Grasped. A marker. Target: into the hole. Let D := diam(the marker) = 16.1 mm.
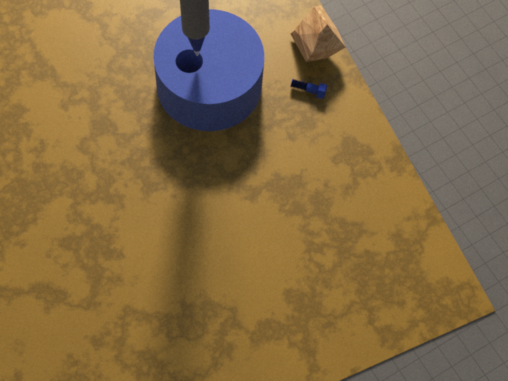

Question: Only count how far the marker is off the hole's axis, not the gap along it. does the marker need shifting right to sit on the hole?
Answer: no
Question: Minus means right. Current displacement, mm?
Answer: -5.1 mm
